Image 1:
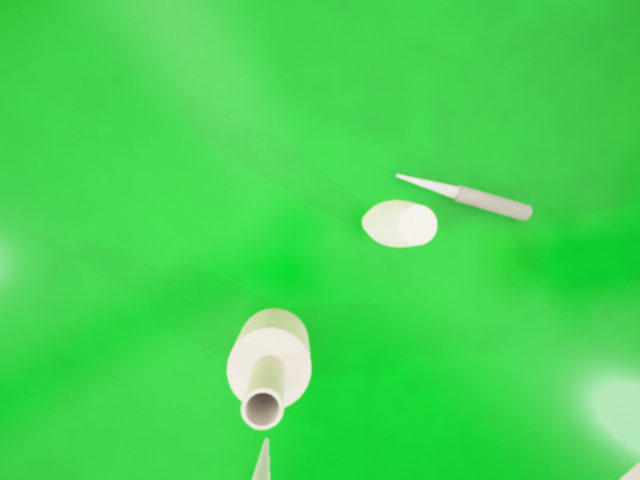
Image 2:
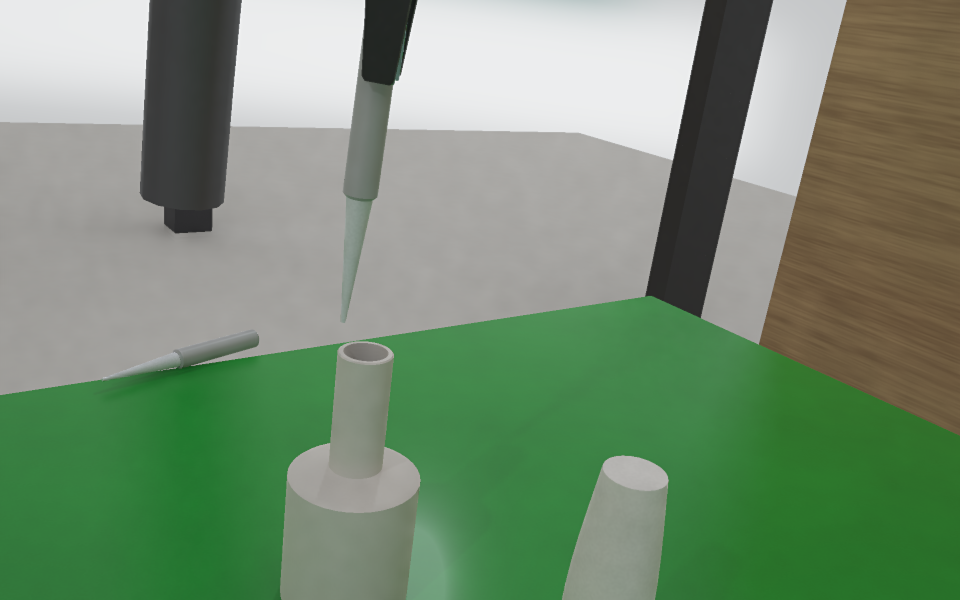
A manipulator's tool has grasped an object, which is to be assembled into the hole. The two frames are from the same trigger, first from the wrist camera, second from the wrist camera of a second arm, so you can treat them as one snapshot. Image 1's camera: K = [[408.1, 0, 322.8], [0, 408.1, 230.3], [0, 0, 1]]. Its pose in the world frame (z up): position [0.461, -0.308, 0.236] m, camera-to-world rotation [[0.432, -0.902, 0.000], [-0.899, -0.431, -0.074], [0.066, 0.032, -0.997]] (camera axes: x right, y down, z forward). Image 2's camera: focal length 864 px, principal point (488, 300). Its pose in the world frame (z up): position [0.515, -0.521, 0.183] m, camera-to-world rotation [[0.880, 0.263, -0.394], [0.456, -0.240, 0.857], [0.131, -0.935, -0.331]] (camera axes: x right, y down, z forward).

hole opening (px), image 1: (262, 409)
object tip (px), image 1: (266, 440)
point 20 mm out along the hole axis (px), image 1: (257, 437)
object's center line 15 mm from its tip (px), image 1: (263, 463)
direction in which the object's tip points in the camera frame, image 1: [-0.07, 0.02, 1.00]
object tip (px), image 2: (342, 321)
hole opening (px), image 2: (366, 351)
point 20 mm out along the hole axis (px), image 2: (372, 286)
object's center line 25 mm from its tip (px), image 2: (354, 237)
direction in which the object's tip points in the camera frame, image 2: [-0.18, 0.93, 0.33]
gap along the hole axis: 9.2 mm
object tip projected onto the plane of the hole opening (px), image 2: (340, 351)
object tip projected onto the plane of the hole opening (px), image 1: (268, 427)

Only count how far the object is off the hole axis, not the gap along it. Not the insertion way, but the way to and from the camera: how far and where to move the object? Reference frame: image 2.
1.2 mm farther from the camera

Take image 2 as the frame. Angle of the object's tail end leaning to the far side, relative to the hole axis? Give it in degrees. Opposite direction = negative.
-0.6
